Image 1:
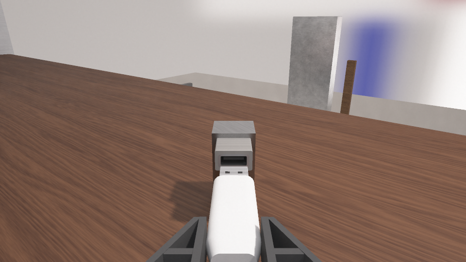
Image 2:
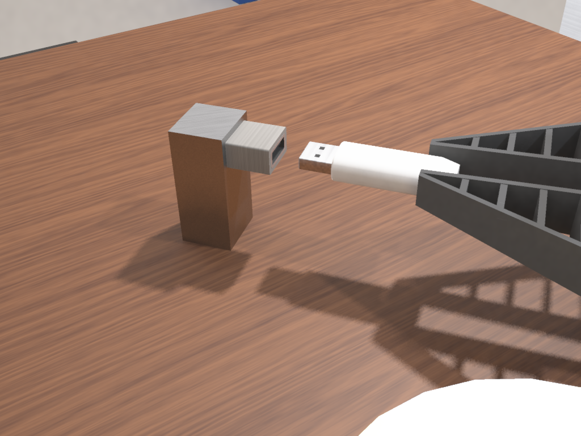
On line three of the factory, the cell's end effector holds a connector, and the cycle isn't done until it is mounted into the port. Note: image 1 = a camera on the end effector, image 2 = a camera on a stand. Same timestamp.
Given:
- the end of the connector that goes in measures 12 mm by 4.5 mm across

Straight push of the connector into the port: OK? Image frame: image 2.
Yes. It's lined up and straight, so slide it straight in.
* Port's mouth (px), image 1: (233, 160)
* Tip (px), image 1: (233, 170)
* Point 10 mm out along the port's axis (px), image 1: (233, 171)
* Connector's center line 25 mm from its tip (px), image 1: (233, 204)
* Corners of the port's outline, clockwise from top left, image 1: (220, 156), (246, 156), (246, 165), (220, 165)
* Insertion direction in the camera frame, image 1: [0.00, -0.35, 0.94]
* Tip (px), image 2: (304, 154)
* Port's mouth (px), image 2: (278, 150)
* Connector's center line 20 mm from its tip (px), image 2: (359, 164)
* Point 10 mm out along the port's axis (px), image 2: (305, 155)
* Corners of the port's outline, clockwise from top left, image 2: (283, 136), (284, 148), (272, 165), (271, 153)
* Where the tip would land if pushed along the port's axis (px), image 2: (278, 150)
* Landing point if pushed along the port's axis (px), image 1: (233, 160)
